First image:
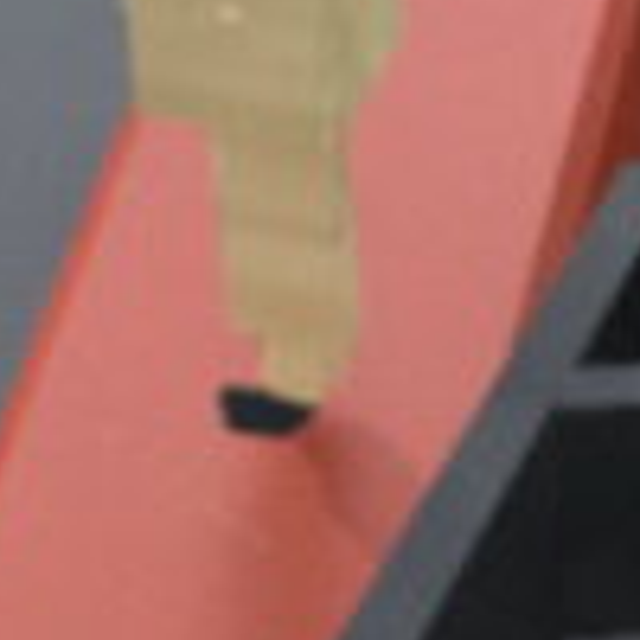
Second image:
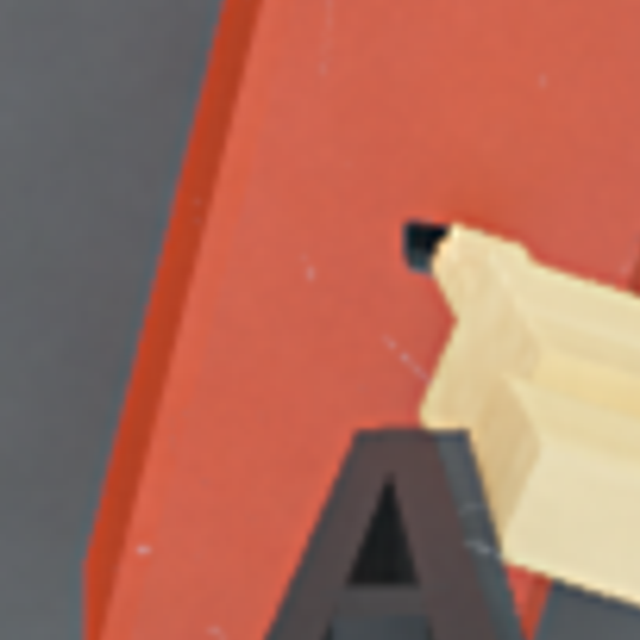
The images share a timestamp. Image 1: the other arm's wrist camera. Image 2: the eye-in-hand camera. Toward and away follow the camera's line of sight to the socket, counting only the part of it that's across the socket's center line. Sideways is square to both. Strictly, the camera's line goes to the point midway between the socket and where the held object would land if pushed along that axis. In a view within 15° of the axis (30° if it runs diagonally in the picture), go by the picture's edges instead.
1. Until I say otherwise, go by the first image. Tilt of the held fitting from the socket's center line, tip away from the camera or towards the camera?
Towards
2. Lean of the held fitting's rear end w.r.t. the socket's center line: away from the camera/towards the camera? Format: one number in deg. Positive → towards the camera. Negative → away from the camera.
-2.3
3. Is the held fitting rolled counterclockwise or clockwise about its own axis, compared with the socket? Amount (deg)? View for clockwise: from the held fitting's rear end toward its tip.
7.0° clockwise
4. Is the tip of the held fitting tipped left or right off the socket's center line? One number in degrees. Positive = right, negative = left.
-0.9
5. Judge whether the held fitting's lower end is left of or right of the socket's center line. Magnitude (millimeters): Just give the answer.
2.4 mm right
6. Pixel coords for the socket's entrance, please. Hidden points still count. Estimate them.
(264, 412)
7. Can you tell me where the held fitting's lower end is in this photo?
(301, 387)
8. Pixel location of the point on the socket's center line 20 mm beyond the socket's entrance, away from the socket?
(234, 174)
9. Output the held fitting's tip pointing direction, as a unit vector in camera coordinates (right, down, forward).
[0.07, 0.73, 0.68]
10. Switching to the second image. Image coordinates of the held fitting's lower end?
(479, 251)
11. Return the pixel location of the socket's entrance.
(441, 251)
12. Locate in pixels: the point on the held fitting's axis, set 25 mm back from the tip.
(543, 364)
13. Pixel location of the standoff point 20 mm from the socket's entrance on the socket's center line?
(483, 349)
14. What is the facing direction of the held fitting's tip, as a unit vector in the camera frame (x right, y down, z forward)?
[0.05, -0.37, 0.93]
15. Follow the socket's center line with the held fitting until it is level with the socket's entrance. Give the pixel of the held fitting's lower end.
(475, 244)
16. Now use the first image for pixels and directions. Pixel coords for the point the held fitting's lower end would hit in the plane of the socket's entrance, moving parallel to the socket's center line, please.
(303, 405)
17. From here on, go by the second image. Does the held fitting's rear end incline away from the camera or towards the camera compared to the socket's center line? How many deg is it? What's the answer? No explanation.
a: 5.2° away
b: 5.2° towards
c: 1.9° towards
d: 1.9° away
c
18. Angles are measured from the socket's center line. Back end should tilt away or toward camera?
away
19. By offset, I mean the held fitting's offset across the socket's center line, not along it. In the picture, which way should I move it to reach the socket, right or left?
left
